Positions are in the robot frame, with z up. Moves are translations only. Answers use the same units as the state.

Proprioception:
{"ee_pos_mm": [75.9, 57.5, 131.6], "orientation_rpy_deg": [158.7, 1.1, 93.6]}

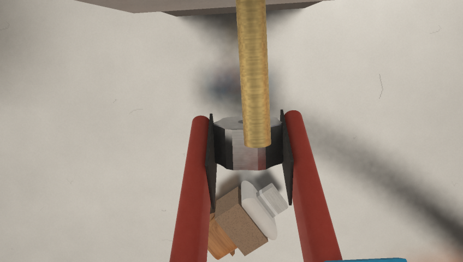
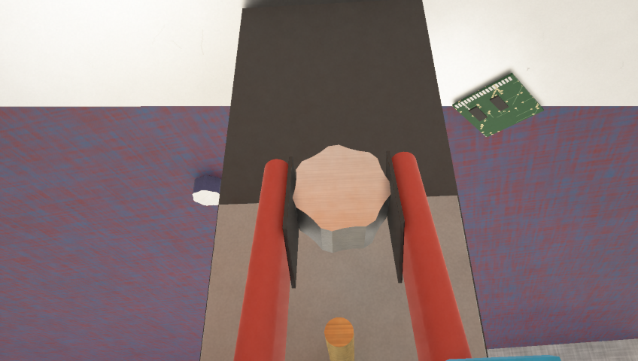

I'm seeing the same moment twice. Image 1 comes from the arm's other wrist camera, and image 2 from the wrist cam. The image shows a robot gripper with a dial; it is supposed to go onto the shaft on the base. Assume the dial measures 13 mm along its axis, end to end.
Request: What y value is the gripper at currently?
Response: 57.5
